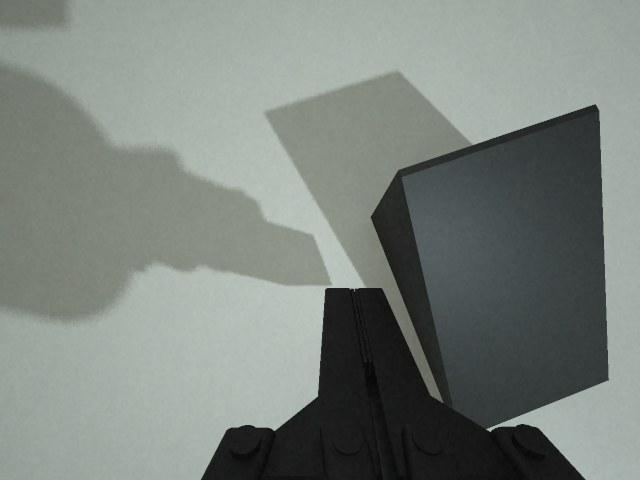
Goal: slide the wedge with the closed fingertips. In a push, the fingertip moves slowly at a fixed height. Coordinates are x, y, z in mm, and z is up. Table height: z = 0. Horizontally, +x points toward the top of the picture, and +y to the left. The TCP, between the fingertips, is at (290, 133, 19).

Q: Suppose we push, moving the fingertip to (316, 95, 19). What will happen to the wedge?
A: It slides, and turns clockwise by about 25° (seen from above).
